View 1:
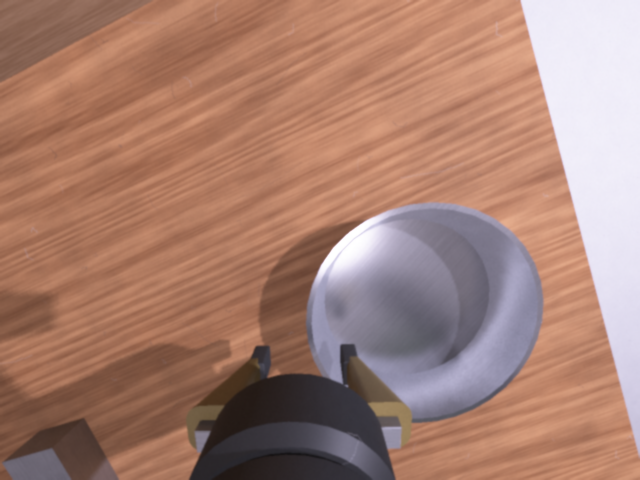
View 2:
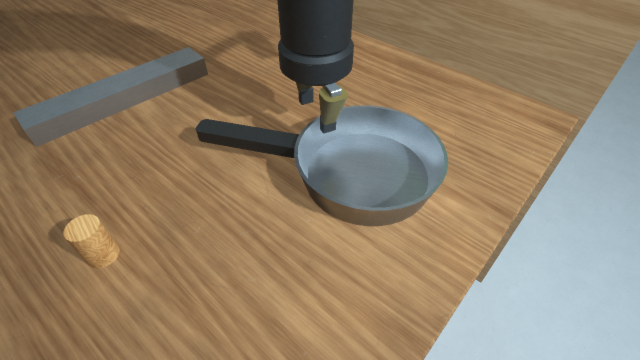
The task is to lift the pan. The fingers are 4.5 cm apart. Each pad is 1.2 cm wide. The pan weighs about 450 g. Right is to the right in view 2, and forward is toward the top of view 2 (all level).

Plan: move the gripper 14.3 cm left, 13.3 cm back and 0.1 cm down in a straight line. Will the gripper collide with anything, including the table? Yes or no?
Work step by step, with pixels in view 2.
Path of the gripper's tip: (316, 114) to (147, 212)
Height above the table: 3.4 cm to 3.3 cm
After 2.7 cm, a finger hits the pan at (300, 140).
Answer: Yes
